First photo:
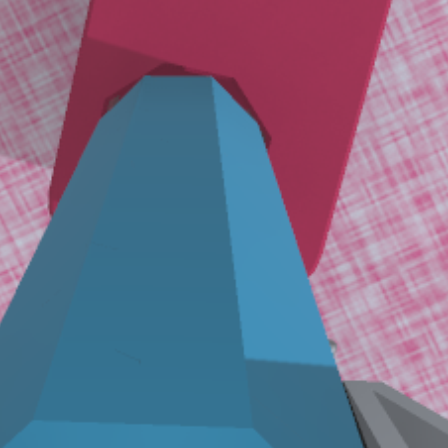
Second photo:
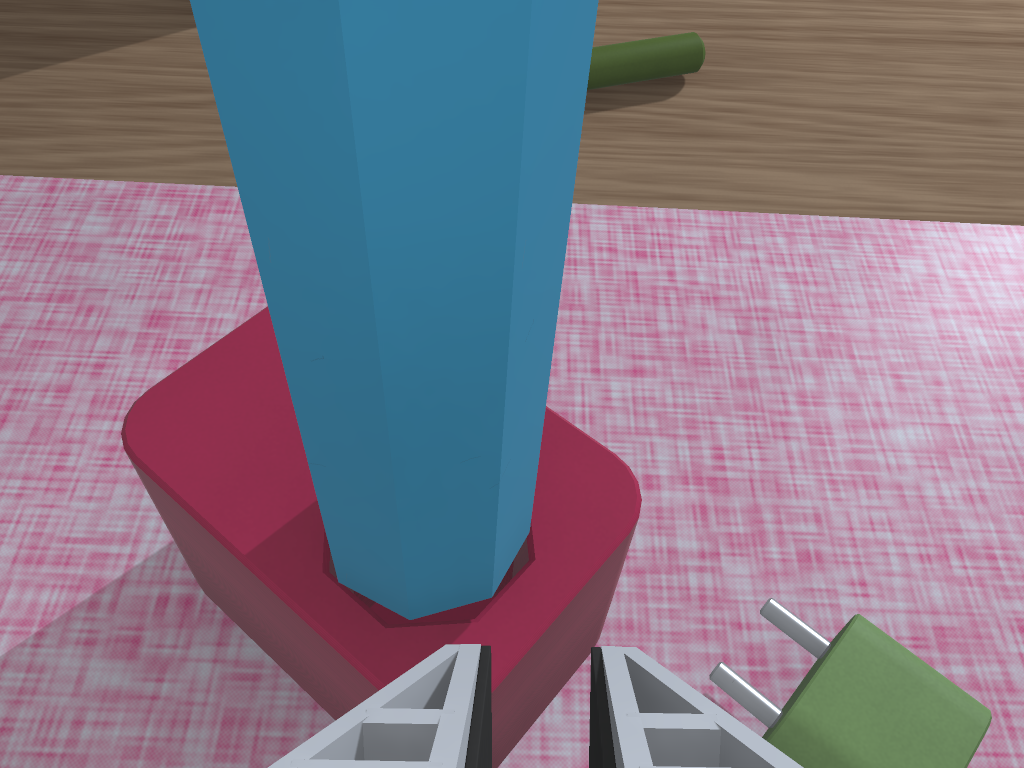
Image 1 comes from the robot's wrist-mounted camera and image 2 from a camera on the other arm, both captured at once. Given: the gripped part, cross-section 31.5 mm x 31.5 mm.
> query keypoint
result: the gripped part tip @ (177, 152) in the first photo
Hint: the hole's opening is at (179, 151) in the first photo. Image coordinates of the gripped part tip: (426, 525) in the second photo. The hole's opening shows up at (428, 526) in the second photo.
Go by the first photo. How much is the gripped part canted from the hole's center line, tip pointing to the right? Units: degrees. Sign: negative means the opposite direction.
0
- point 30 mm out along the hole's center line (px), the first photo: (177, 191)
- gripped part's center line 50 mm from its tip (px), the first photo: (172, 229)
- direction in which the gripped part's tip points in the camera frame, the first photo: [0.07, -0.17, 0.98]
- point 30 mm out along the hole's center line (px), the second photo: (422, 423)
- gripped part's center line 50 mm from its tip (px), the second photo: (413, 325)
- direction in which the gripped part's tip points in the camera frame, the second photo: [-0.05, 0.61, 0.79]
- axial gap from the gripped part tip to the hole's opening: 0.001 m
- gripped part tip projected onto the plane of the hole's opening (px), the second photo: (426, 528)
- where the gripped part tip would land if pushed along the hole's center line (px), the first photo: (177, 151)
